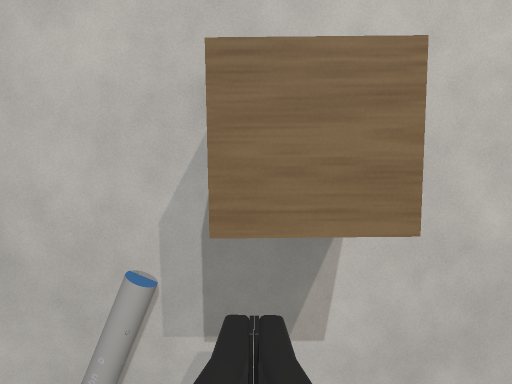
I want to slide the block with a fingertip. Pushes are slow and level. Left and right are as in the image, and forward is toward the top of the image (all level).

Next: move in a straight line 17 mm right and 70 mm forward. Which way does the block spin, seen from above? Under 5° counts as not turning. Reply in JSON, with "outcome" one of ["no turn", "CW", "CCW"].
{"outcome": "no turn"}

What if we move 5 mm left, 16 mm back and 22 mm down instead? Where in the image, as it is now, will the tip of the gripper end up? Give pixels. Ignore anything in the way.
(243, 345)

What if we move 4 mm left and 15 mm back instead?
(242, 374)

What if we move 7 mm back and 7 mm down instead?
(253, 347)

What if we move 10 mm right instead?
(280, 340)
